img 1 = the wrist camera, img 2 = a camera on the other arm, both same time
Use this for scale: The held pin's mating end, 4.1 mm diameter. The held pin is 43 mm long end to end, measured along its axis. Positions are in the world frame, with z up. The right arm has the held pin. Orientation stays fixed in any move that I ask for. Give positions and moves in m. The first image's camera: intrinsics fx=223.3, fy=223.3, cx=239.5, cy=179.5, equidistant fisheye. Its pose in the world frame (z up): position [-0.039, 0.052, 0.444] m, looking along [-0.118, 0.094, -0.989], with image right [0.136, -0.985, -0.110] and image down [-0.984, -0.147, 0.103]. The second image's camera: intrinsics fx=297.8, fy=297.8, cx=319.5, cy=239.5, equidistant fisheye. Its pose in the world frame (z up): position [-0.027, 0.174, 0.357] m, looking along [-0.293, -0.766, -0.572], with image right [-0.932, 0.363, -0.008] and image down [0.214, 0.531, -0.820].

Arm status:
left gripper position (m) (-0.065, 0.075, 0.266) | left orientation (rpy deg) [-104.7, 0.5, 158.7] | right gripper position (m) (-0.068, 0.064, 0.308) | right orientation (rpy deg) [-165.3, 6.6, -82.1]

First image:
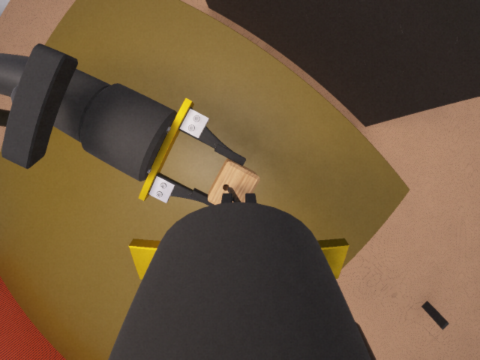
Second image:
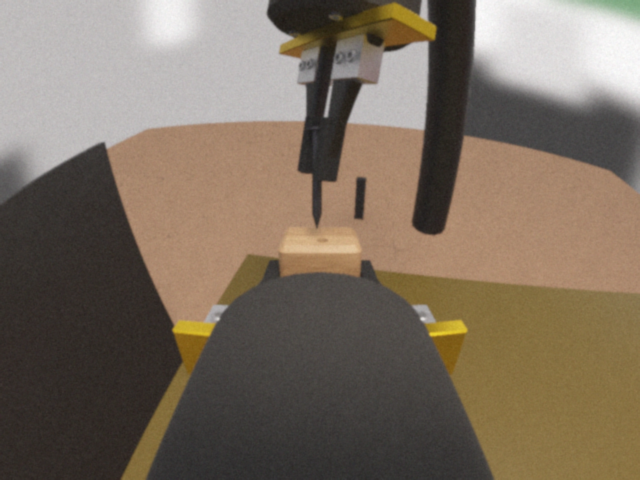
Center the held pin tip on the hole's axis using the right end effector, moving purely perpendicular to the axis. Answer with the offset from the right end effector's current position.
(-0.002, 0.002, 0.000)
